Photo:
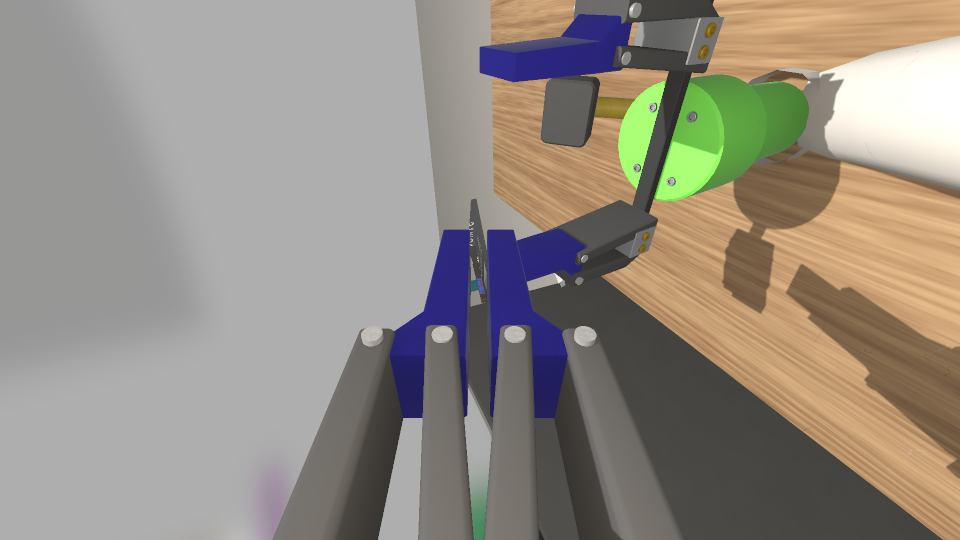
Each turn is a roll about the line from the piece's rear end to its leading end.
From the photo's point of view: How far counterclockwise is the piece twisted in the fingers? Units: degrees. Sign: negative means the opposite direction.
10
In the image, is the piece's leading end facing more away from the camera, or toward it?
away
